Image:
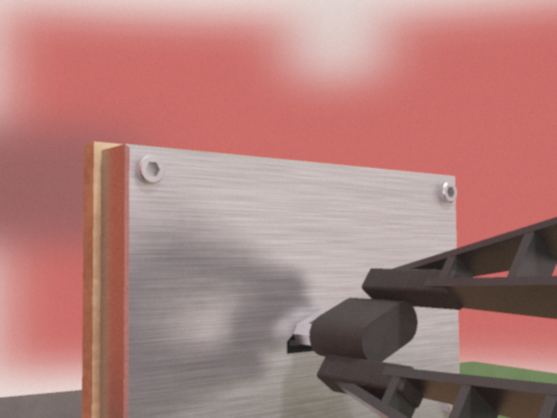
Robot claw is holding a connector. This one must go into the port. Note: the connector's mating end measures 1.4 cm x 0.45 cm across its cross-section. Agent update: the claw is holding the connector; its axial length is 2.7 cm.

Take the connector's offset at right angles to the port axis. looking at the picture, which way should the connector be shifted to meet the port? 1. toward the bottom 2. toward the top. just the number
1
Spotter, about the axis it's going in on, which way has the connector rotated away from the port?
Counterclockwise
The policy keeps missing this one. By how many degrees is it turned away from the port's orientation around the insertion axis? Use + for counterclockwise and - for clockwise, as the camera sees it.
22°
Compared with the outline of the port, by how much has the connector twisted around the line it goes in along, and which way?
Anticlockwise, 22°.
